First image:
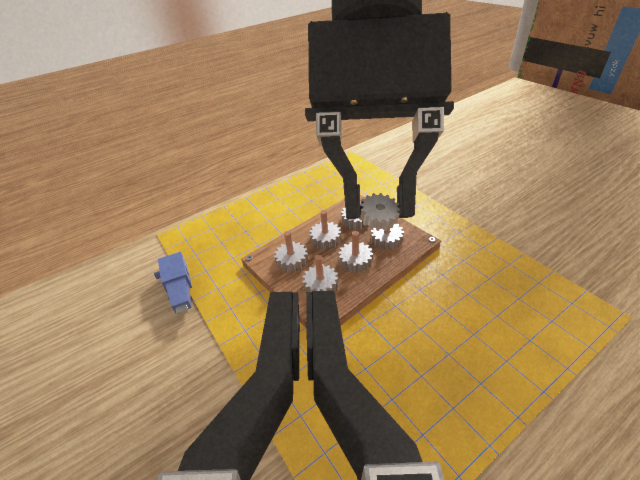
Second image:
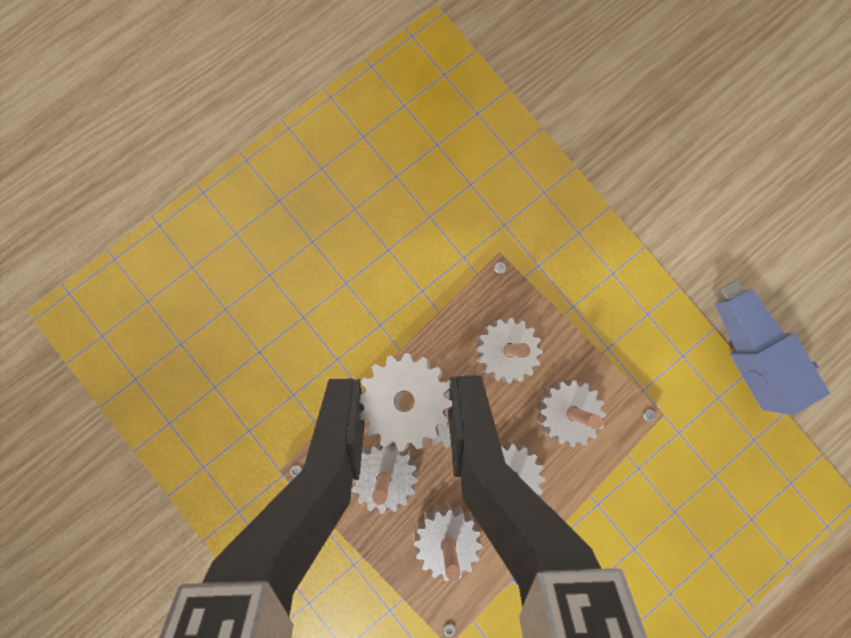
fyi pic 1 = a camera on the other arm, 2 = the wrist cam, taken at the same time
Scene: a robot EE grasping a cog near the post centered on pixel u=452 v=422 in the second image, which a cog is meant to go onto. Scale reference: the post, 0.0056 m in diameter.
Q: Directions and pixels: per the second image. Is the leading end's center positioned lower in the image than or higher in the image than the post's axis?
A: higher
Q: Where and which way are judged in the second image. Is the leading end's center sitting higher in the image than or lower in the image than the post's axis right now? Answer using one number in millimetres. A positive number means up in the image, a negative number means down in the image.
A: 10.8
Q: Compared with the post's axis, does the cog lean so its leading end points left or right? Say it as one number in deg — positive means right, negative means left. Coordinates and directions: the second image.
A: 7
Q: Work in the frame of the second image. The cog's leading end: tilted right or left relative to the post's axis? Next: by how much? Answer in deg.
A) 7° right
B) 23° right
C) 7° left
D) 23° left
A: A
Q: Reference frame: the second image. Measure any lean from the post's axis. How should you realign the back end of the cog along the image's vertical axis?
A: Tilt it down
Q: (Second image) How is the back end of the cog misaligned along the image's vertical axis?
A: Tilted up
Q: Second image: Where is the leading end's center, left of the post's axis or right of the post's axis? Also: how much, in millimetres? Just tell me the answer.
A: 16.5 mm left
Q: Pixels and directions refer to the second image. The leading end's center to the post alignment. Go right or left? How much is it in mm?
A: 16.5 mm right
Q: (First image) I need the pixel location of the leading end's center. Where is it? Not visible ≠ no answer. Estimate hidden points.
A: (378, 216)
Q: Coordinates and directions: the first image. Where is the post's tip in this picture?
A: (355, 233)
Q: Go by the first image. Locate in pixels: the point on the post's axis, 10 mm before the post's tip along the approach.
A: (355, 223)
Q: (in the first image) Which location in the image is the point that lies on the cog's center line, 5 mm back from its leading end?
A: (379, 211)
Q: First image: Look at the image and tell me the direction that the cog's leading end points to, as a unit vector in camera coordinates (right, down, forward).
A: [-0.04, 0.64, 0.77]
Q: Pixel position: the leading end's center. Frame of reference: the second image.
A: (408, 401)
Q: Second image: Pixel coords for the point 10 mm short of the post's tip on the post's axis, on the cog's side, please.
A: (455, 427)
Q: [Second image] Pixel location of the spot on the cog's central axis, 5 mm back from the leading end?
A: (406, 401)
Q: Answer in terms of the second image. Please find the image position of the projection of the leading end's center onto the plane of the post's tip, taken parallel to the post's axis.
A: (409, 393)
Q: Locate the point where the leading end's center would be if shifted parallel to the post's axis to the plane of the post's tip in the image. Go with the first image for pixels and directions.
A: (377, 242)
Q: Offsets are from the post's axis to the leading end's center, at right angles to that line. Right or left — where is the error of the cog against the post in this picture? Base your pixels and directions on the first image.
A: Right
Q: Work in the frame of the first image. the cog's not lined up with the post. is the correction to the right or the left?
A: to the left
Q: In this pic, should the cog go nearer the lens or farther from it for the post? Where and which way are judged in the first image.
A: Farther
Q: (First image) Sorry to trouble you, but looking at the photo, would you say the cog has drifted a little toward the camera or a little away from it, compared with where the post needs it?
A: toward
